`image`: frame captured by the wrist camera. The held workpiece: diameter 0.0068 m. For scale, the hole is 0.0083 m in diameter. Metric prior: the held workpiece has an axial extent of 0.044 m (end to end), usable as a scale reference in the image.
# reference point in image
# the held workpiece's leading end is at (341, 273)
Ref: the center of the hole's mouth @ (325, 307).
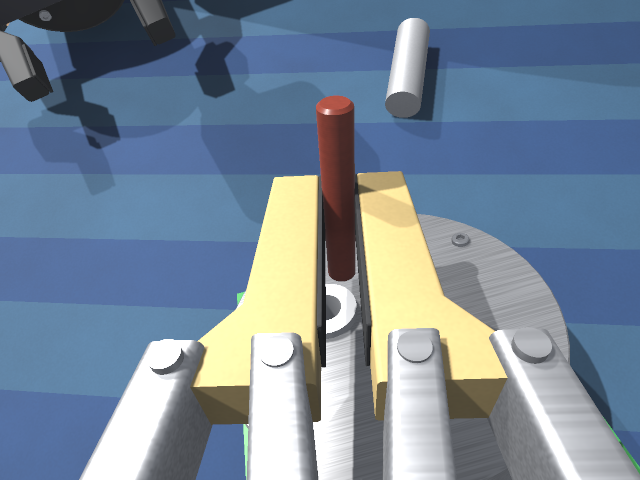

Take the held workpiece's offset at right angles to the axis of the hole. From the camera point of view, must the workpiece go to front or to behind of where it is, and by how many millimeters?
To front, 1.4 mm
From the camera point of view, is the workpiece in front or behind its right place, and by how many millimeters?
Behind, 1.4 mm
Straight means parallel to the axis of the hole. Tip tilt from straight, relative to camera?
3° away from the camera.
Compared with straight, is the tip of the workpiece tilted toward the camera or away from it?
The tip is tilted 3° away from the camera.
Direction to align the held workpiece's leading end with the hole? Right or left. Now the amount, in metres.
Left, 0.0062 m
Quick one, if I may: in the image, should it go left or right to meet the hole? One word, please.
left
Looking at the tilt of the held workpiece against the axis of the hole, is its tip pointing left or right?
Left
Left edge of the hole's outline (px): (309, 311)
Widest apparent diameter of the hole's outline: 32 px
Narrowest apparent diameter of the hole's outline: 25 px
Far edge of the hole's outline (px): (322, 295)
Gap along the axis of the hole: 0.0095 m
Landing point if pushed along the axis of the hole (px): (347, 297)
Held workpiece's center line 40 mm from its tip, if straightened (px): (309, 124)
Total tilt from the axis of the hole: 7 degrees
